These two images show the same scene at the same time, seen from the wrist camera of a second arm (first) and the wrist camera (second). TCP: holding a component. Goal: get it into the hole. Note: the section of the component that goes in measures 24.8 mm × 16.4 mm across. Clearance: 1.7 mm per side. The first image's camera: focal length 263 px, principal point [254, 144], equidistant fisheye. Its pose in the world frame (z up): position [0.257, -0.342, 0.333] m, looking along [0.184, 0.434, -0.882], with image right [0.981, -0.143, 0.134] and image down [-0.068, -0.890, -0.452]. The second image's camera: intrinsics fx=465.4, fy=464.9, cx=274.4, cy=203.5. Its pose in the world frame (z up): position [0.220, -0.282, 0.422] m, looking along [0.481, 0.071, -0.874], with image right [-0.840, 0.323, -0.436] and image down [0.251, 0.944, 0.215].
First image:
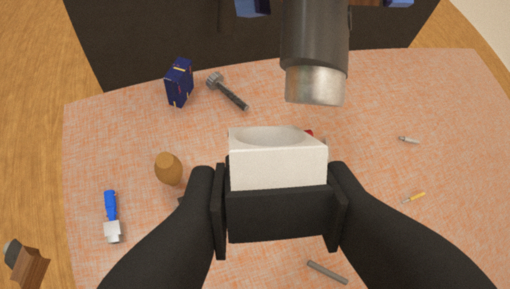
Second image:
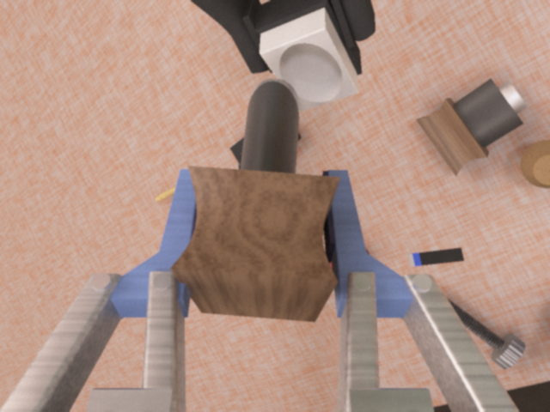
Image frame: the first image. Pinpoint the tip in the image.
[314, 104]
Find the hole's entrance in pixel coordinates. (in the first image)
[269, 134]
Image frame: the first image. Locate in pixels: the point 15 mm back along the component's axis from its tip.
[317, 51]
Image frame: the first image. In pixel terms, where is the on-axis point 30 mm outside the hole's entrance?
[267, 27]
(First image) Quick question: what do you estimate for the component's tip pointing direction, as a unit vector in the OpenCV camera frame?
[-0.06, 0.99, 0.14]
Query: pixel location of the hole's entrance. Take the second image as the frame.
[311, 74]
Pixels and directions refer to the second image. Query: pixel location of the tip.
[274, 100]
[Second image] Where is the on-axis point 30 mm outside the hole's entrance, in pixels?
[312, 145]
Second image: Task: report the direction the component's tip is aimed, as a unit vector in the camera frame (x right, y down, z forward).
[0.08, -0.91, 0.40]
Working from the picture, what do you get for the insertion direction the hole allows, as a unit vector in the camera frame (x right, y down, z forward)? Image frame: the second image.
[0.03, -0.86, 0.50]
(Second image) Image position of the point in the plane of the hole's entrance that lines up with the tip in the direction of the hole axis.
[275, 82]
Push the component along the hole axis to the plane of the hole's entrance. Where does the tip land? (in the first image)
[314, 134]
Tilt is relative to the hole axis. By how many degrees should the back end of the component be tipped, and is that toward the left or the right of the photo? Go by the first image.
4°, toward the left.
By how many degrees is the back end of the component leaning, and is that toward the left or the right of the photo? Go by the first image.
4°, toward the right.
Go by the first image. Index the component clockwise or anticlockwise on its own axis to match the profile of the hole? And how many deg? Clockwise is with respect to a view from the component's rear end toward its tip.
29° anticlockwise
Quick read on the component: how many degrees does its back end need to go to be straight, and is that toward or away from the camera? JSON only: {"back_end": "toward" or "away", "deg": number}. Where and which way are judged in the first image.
{"back_end": "toward", "deg": 6}
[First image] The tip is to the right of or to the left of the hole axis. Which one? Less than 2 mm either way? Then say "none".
right
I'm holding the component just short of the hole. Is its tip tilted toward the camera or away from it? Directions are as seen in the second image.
Toward the camera.
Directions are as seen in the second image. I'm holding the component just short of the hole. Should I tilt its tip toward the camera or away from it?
Away from the camera.
